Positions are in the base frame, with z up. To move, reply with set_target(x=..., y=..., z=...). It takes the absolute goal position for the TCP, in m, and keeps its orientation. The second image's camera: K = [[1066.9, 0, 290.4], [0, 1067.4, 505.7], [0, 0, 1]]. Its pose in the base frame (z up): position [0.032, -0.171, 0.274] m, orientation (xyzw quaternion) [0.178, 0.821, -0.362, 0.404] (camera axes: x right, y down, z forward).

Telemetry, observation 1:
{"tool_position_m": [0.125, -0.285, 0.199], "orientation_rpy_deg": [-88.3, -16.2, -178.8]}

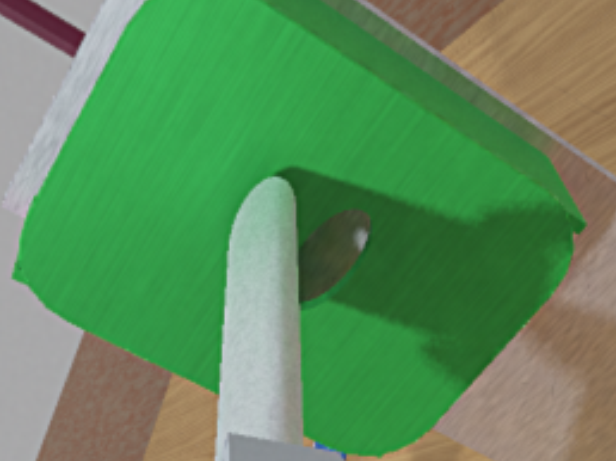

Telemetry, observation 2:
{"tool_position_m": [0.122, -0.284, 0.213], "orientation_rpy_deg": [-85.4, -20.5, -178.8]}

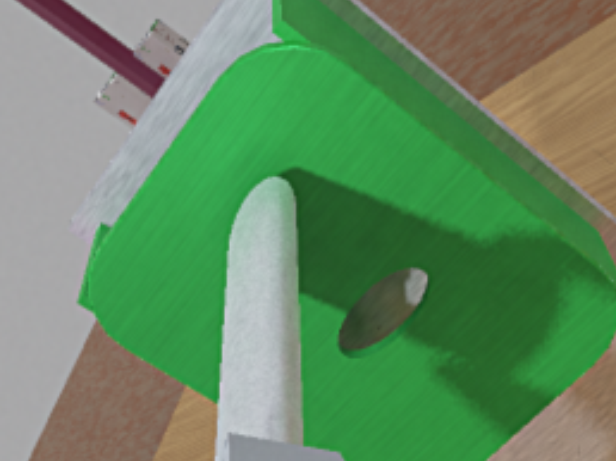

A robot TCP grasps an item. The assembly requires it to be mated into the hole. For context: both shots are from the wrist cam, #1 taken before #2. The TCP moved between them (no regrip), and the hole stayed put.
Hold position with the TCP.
set_target(x=0.122, y=-0.284, z=0.213)
